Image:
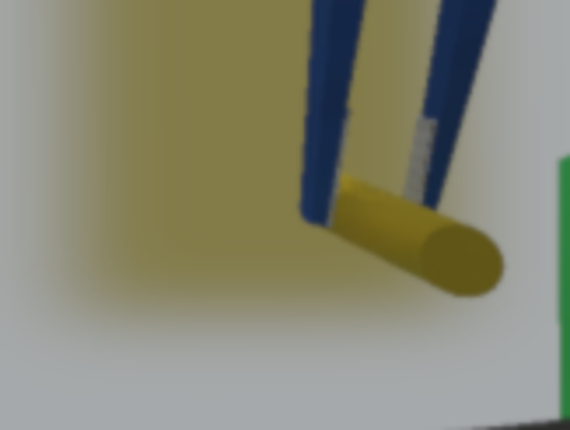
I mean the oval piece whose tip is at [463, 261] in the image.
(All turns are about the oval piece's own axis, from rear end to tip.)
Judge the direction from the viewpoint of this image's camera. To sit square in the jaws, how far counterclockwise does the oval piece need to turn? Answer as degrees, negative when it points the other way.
16
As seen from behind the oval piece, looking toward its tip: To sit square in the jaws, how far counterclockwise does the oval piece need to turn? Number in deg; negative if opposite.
-16
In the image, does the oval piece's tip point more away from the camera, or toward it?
Toward
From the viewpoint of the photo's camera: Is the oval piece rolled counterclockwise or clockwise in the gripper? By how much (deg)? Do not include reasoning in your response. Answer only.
Clockwise, 16°
